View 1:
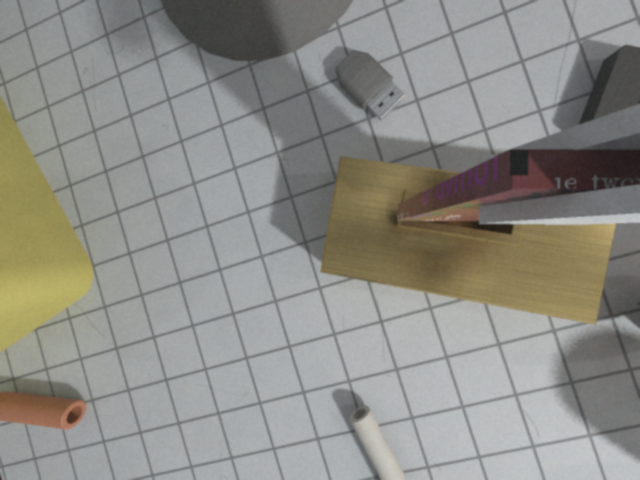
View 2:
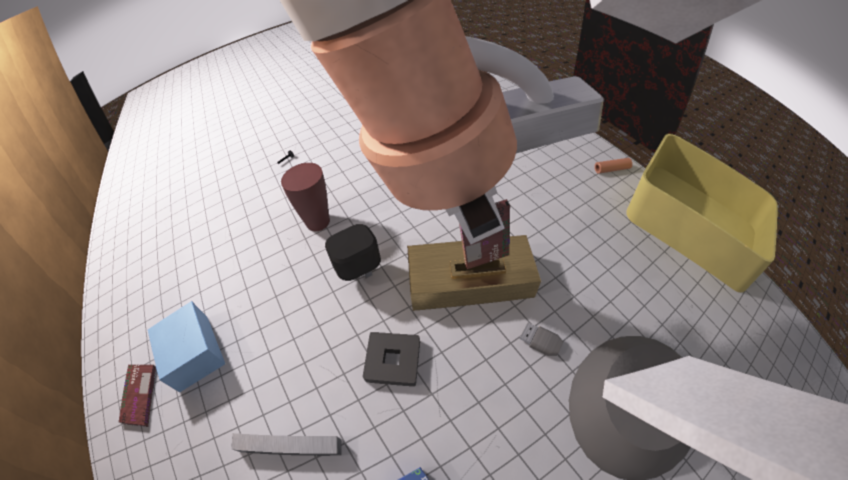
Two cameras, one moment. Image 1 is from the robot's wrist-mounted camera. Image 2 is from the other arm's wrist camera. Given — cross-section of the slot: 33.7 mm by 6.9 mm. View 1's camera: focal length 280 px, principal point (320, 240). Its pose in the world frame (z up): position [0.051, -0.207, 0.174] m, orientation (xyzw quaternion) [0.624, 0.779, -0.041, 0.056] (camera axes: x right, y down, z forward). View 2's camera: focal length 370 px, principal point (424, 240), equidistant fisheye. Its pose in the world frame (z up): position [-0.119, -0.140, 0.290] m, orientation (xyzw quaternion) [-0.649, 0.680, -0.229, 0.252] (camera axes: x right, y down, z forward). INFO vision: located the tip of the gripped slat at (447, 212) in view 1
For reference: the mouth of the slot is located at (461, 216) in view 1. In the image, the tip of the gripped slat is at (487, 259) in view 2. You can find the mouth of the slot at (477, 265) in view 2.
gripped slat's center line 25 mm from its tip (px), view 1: (495, 201)
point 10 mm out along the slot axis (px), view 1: (473, 214)
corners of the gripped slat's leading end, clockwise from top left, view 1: (397, 203), (496, 204), (496, 221), (397, 220)
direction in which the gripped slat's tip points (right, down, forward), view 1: [0.00, 0.01, 1.00]
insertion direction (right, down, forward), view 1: [0.14, -0.01, 0.99]
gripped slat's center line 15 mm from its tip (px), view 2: (486, 247)
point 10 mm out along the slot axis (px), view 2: (478, 257)
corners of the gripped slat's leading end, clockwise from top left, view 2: (465, 263), (506, 249), (509, 255), (467, 269)
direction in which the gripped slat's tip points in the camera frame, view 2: [0.17, 0.60, 0.78]
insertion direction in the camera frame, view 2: [0.05, 0.64, 0.77]
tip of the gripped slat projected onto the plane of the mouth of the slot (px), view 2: (486, 264)
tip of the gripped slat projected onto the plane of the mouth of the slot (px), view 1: (441, 214)
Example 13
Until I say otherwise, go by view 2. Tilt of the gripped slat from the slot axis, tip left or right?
right
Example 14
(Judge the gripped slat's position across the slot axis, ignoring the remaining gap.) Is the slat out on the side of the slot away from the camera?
Yes
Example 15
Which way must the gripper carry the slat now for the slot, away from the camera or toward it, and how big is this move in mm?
Toward the camera, 2.0 mm.
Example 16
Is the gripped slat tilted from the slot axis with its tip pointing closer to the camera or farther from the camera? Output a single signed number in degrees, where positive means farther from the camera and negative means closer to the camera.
4
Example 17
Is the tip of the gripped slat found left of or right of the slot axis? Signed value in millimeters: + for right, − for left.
6.2
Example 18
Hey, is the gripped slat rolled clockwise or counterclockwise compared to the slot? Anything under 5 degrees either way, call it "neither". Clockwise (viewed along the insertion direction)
counterclockwise
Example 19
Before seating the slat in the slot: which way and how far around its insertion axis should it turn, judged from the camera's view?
clockwise 10°
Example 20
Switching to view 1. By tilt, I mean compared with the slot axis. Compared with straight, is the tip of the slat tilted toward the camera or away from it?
The tip is tilted 8° toward the camera.
